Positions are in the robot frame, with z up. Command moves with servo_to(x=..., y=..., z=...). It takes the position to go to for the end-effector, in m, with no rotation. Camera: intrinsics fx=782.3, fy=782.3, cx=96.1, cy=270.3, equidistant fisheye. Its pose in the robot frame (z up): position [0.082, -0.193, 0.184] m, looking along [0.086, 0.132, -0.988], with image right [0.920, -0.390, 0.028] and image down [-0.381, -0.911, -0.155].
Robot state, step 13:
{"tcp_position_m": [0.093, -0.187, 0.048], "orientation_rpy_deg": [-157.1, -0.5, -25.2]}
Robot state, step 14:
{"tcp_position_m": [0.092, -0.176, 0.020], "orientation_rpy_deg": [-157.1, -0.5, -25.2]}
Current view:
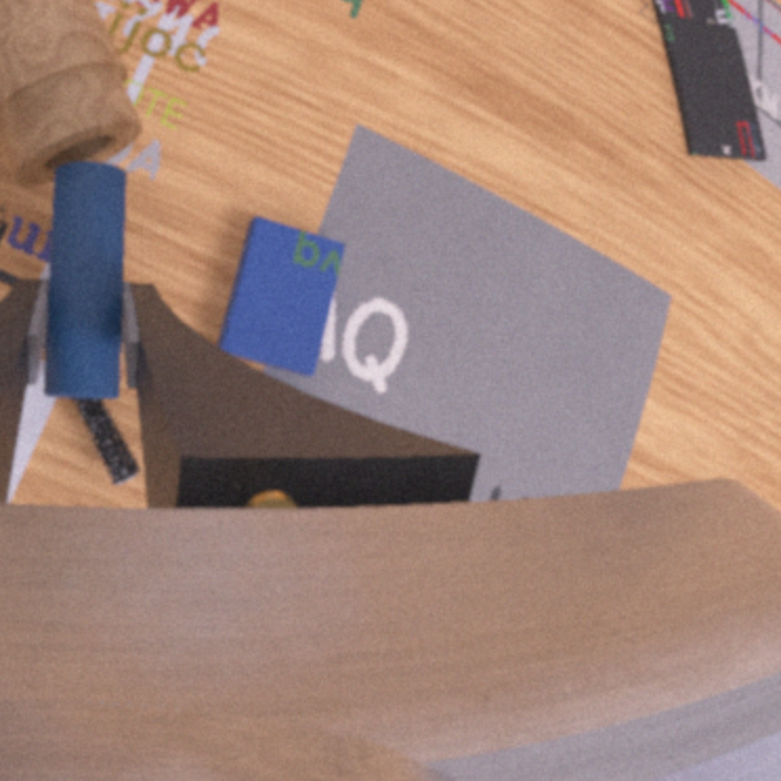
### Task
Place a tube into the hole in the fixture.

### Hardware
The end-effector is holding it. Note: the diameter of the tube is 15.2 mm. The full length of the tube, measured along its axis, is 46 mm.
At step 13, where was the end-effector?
[0.093, -0.187, 0.048]
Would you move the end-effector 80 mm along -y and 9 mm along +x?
servo_to(x=0.101, y=-0.256, z=0.020)
